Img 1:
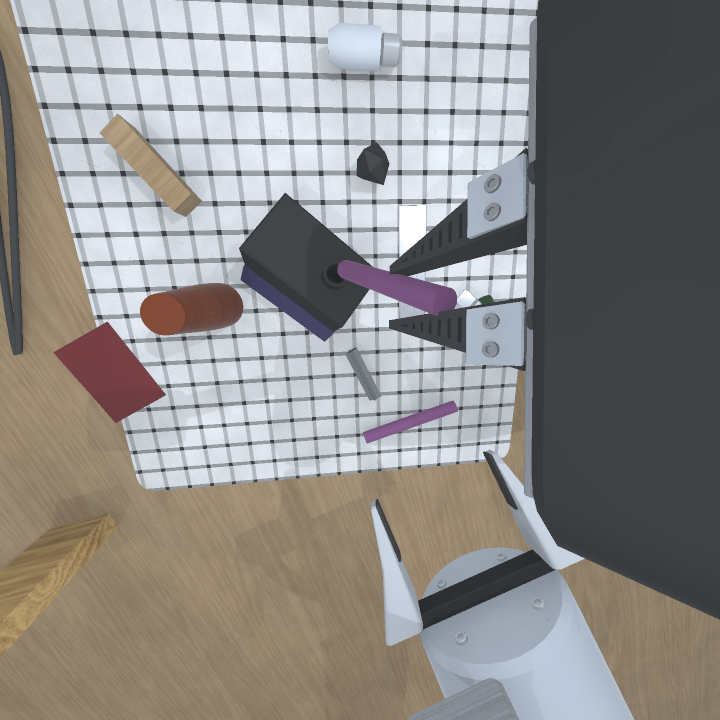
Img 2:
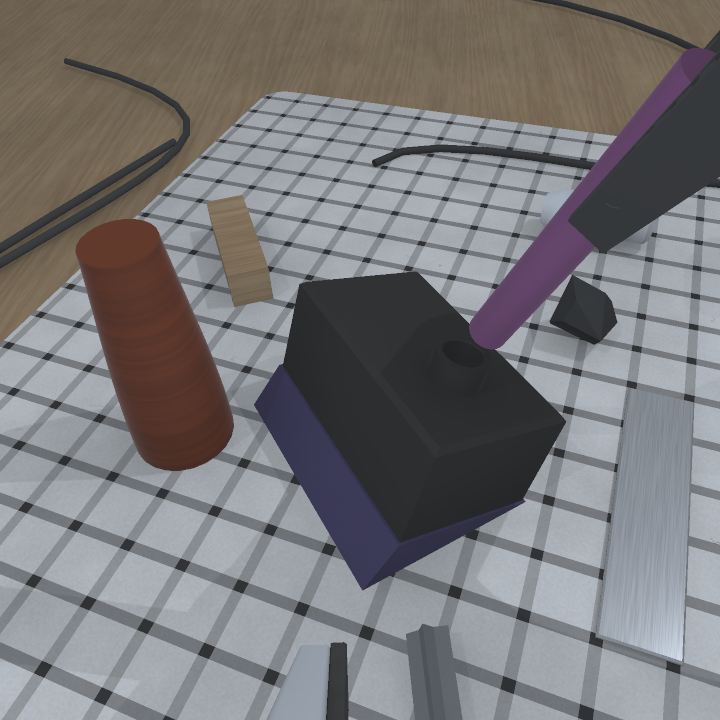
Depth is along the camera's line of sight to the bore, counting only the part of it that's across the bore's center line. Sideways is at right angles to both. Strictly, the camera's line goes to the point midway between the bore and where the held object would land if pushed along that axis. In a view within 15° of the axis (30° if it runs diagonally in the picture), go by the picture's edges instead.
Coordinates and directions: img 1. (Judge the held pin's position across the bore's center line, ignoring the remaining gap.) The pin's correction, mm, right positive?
-3.8 mm
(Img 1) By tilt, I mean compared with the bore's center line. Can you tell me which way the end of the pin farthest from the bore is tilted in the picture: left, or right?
Right
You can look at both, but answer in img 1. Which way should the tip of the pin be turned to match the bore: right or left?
Right
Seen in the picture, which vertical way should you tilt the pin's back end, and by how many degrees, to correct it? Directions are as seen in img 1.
Up, 23°
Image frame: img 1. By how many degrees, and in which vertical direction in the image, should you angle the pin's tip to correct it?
23° down
